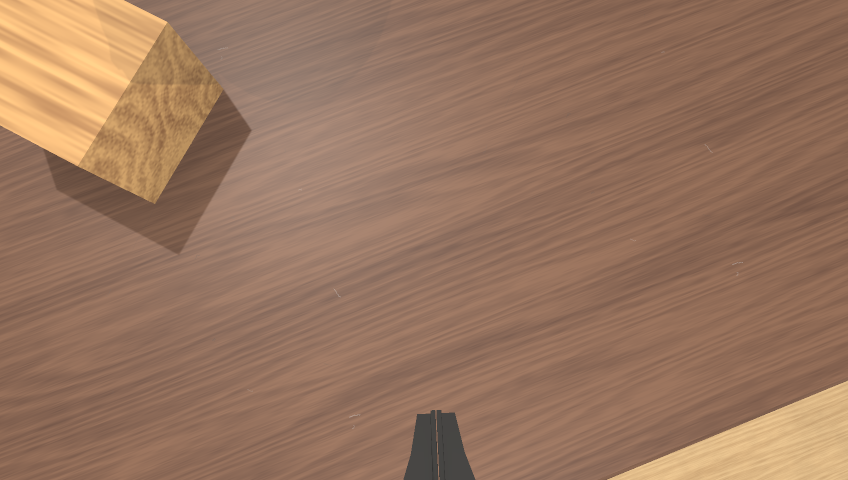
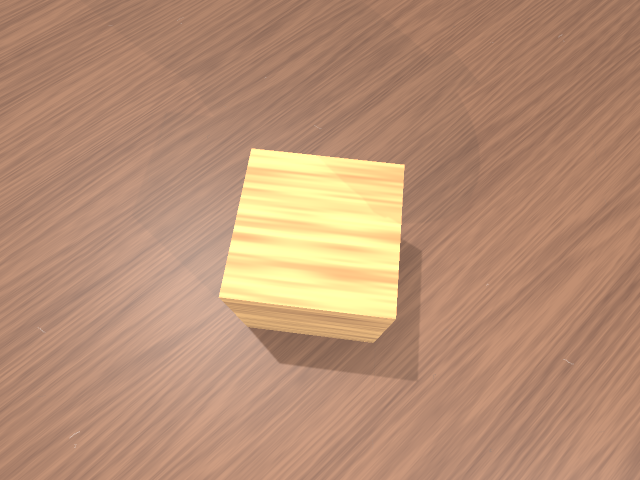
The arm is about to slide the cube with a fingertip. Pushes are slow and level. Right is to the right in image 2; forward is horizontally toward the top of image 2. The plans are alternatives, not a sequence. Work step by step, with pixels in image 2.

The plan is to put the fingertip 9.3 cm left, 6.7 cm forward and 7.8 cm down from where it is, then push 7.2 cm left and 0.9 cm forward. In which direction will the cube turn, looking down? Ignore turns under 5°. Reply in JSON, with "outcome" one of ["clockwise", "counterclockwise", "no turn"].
Center of mass: (317, 254)
Path: (507, 236) to (324, 215)
Looking along the push, its line passes 1.1 cm right of the center of mass.
Pushing on the right turns it counterclockwise.
Answer: {"outcome": "counterclockwise"}

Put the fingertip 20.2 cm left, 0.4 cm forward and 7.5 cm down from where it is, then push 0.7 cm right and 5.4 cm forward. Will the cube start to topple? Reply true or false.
Center of mass: (317, 254)
Path: (211, 407) to (243, 253)
The push is 4.8 cm up, and the edge of the base is 3.5 cm past the center of mass.
Tipping takes table friction over about 0.7, and most tables have less.
Answer: false

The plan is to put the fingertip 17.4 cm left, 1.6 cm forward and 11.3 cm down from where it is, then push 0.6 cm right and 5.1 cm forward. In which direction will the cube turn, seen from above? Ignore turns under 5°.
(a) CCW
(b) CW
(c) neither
Center of mass: (317, 254)
Path: (302, 377) to (317, 263)
The line of the push goes through the center of mass.
That leaves almost no lever to turn it.
Answer: c

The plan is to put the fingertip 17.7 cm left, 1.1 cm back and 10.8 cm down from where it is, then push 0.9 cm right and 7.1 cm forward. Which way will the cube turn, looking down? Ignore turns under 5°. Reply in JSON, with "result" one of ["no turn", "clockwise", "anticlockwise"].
Center of mass: (317, 254)
Path: (293, 447) to (316, 273)
The line of the push goes through the center of mass.
That leaves almost no lever to turn it.
Answer: {"result": "no turn"}

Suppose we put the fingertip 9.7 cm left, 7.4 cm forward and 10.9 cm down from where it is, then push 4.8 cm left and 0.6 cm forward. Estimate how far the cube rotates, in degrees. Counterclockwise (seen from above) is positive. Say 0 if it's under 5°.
Center of mass: (317, 254)
Path: (467, 245) to (365, 233)
Looking along the push, its line passes 1.8 cm right of the center of mass.
Pushing on the right turns it counterclockwise.
Answer: 6

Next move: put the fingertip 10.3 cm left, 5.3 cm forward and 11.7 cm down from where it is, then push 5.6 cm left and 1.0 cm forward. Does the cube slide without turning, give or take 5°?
Center of mass: (317, 254)
Path: (454, 295) to (336, 274)
The line of the push goes through the center of mass.
That leaves almost no lever to turn it.
Answer: Yes
